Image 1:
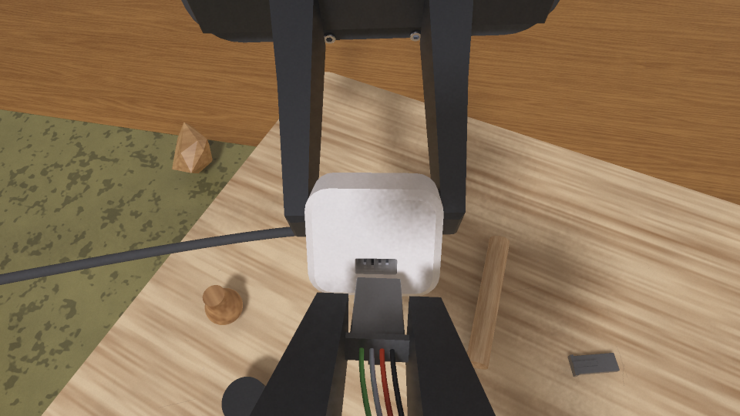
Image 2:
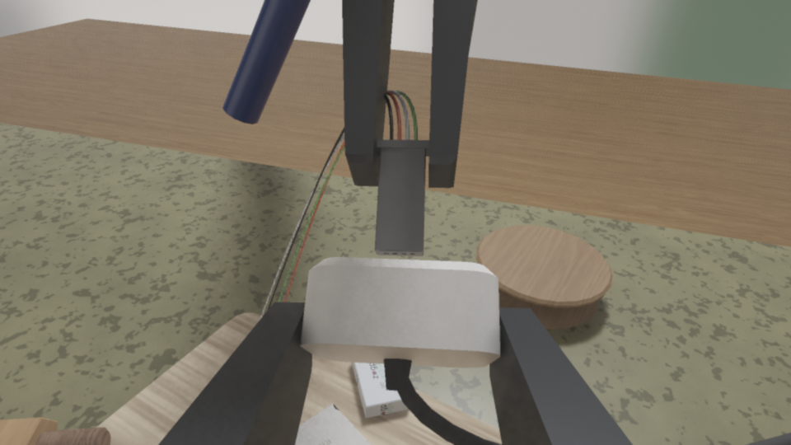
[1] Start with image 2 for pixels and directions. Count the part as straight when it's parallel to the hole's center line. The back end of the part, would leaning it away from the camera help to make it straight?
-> Yes
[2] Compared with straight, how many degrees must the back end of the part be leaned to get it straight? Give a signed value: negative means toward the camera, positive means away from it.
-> +4°
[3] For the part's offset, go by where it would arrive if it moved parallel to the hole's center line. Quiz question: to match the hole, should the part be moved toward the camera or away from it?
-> Toward it
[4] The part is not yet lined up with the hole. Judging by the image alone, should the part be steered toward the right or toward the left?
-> Toward the right
